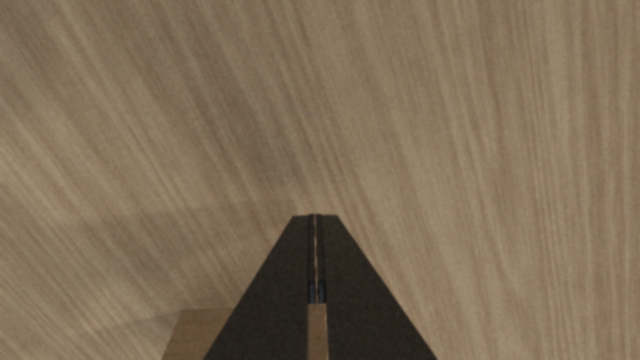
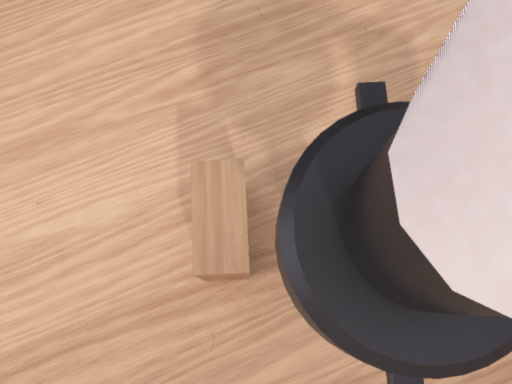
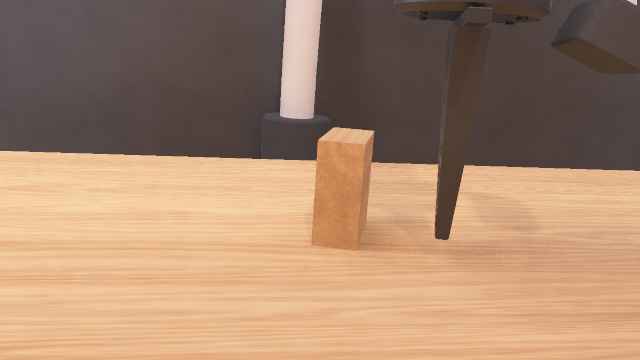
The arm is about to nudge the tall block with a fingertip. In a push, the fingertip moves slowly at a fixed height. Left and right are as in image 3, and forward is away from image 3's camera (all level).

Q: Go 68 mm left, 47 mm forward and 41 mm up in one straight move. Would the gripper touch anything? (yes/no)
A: yes
